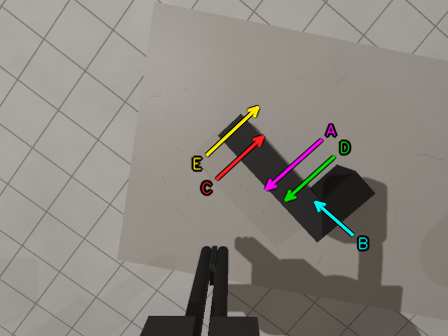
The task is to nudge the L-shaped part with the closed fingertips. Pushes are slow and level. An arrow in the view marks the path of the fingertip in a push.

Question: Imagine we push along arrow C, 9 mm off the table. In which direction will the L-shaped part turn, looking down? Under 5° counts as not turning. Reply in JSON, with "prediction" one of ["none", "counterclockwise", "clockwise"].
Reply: {"prediction": "clockwise"}
